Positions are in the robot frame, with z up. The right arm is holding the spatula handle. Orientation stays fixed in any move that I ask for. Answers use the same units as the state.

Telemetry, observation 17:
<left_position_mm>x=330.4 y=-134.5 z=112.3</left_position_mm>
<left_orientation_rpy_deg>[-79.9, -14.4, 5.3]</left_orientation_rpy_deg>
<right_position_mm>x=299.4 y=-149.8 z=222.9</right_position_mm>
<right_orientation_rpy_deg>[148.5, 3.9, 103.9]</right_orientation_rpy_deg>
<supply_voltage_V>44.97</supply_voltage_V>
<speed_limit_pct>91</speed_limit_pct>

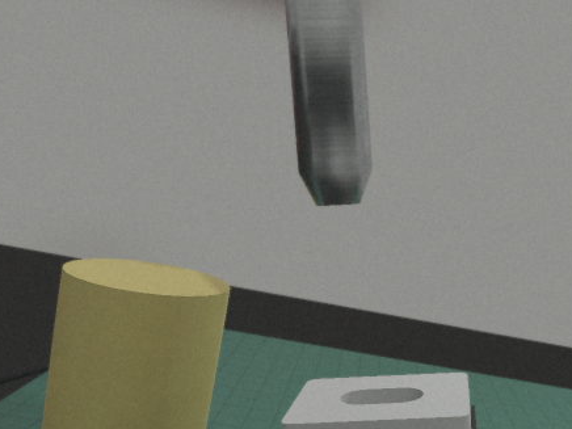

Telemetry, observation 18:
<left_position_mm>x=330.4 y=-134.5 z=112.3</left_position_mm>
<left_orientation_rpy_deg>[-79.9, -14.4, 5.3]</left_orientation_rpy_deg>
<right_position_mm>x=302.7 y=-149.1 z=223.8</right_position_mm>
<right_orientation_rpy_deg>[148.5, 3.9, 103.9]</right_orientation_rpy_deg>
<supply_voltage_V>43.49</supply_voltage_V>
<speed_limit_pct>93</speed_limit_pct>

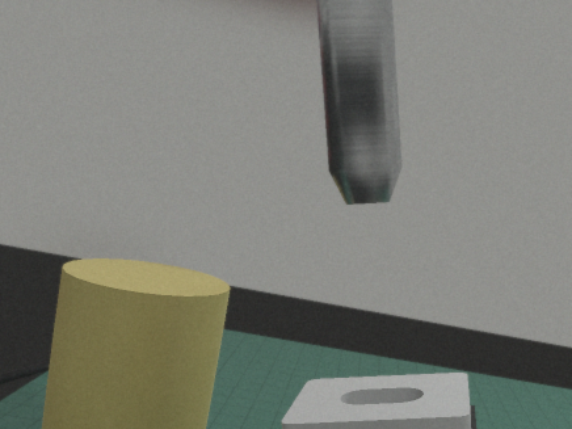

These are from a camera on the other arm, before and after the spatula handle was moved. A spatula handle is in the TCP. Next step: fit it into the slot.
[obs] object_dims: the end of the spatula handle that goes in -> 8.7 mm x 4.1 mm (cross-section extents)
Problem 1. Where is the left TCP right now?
x=330.4 y=-134.5 z=112.3
